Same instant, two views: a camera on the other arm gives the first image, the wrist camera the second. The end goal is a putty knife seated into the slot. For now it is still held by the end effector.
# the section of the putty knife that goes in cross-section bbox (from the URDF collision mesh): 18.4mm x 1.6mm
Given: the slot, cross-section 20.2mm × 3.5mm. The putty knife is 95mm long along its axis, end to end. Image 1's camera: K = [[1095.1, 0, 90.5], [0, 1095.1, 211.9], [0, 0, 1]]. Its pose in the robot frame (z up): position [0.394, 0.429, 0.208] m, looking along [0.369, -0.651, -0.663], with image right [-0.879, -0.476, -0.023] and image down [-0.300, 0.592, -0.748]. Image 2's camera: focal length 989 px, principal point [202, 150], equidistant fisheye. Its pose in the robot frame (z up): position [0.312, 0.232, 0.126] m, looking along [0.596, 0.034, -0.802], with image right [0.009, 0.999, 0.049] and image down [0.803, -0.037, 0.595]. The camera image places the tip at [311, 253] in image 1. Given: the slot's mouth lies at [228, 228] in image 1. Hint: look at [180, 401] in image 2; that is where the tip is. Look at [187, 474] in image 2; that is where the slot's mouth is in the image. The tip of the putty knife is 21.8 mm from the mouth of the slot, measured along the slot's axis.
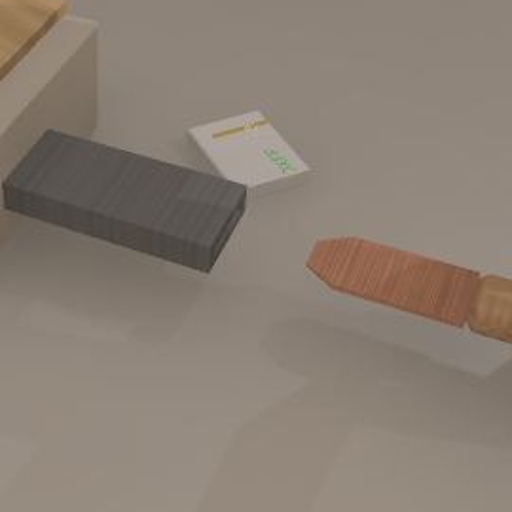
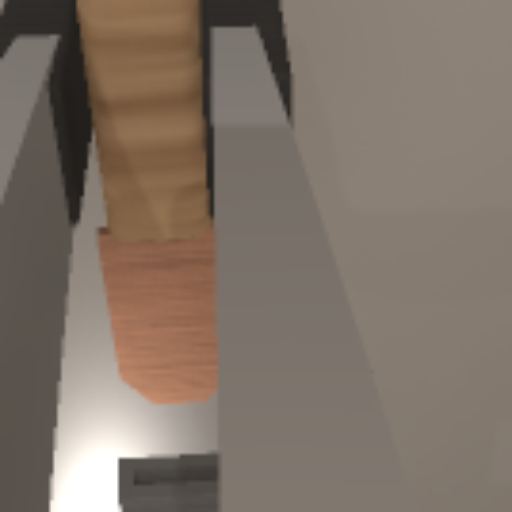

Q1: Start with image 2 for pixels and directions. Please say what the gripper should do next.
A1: It's lined up and straight, so push it straight in.
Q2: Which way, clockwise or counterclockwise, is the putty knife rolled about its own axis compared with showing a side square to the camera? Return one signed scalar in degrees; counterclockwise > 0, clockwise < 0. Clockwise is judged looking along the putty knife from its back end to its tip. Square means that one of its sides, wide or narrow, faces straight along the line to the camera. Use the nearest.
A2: -3
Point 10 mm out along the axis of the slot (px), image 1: [265, 239]
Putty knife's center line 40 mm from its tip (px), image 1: [476, 301]
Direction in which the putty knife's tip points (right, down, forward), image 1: [-0.90, -0.27, 0.34]
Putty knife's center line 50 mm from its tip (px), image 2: [155, 165]
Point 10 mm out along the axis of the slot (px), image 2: [184, 442]
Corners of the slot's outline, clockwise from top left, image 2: [132, 469], [241, 462], [243, 478], [132, 485]
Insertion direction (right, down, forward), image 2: [0.05, 0.80, 0.60]
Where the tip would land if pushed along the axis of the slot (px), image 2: [187, 475]
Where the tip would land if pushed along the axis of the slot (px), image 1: [228, 228]
